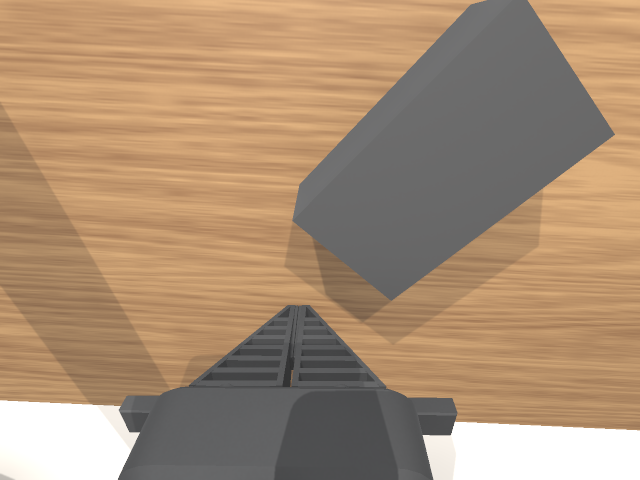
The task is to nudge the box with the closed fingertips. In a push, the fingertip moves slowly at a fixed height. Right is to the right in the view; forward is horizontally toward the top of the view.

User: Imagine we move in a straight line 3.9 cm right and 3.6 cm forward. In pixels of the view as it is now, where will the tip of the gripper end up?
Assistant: (394, 243)

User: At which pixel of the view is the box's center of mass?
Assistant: (427, 164)

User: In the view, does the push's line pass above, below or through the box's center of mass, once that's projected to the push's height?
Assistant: Below it

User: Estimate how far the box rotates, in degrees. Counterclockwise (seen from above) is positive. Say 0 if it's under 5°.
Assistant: 17

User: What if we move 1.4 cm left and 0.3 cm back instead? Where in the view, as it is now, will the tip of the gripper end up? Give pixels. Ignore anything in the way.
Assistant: (268, 315)

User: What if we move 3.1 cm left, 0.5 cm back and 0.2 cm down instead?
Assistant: (233, 316)
